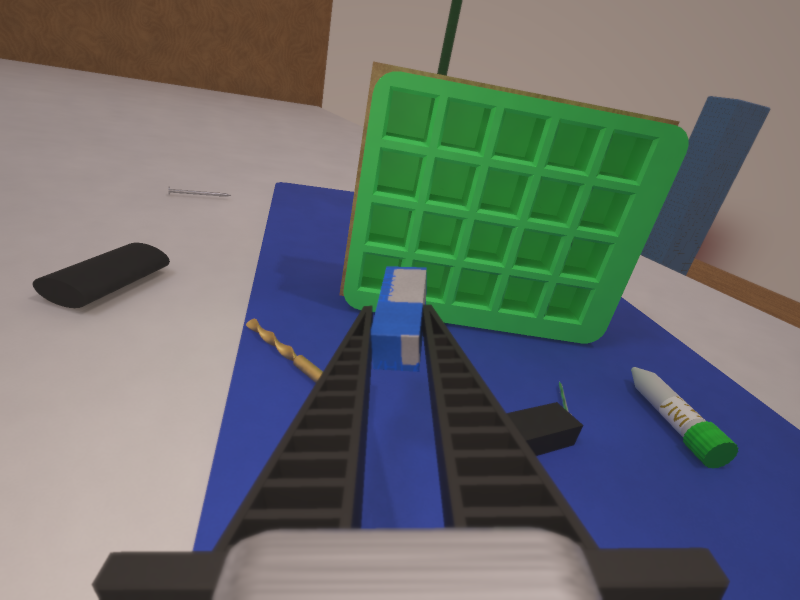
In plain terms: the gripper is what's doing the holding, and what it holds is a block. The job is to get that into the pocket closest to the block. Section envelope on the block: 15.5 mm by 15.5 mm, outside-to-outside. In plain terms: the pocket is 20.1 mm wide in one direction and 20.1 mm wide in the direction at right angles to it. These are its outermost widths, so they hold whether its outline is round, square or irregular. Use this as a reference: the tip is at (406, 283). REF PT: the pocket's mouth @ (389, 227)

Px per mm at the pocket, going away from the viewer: 1.8
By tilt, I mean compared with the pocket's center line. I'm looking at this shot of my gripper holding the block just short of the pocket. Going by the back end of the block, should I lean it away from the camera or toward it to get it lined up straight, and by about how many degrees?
Toward the camera, 8°
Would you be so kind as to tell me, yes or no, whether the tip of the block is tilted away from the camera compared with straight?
No
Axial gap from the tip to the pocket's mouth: 68.1 mm
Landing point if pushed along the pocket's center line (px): (400, 230)
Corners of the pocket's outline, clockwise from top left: (374, 205), (412, 212), (404, 248), (368, 242)
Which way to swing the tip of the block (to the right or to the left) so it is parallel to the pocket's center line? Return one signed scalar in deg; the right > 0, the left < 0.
-9
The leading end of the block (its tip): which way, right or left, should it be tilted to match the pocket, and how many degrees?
Left, 9°
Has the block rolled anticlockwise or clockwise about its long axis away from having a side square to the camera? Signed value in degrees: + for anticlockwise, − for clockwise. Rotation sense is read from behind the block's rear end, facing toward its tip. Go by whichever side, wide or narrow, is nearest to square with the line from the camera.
9
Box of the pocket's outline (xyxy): [368, 205, 412, 248]
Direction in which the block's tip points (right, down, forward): [0.13, -0.58, 0.80]
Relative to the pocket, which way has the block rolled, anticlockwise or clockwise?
Anticlockwise
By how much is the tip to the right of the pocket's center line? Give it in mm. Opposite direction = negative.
5.3
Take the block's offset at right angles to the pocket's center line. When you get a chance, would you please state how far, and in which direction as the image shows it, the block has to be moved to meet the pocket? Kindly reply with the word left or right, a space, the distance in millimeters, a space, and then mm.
left 5.3 mm
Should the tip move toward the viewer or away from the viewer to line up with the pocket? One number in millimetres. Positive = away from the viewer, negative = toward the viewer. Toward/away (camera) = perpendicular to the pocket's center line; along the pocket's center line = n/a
-2.4
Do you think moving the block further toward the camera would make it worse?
No
